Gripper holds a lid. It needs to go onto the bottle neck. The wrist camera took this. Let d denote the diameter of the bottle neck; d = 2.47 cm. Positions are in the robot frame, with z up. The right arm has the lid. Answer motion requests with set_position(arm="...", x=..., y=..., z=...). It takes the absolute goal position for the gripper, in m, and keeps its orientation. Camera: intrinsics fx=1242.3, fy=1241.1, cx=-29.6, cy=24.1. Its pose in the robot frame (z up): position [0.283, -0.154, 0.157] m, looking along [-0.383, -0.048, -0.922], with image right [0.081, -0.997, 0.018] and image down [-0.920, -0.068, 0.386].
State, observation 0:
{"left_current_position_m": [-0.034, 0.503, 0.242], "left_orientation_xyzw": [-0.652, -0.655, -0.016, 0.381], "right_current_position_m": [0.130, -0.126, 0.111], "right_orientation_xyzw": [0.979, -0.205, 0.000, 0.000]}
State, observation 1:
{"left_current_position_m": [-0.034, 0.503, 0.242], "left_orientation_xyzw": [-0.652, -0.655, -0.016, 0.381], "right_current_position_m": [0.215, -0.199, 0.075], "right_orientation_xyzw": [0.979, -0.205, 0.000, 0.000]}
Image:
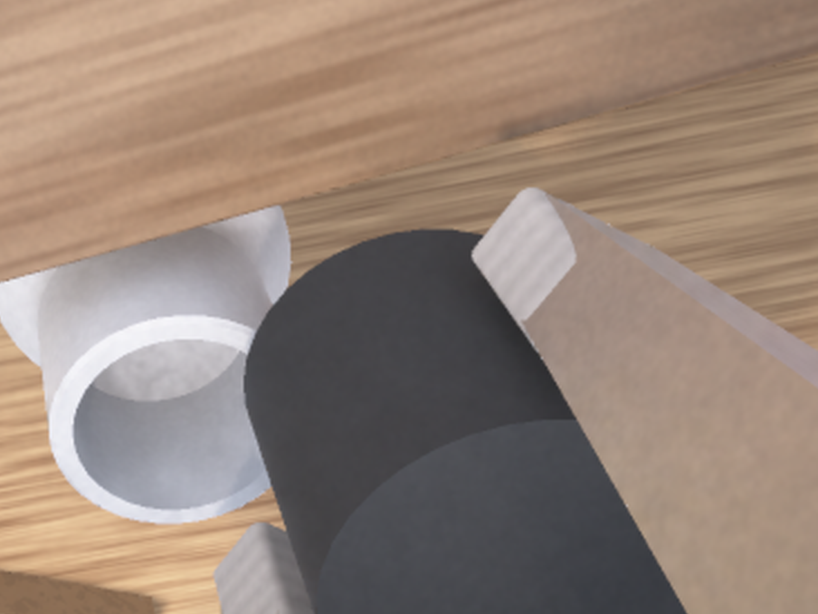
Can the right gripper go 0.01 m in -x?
set_position(arm="right", x=0.205, y=-0.199, z=0.075)
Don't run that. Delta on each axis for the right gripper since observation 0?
[0.085, -0.073, -0.036]
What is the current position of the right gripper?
[0.215, -0.199, 0.075]
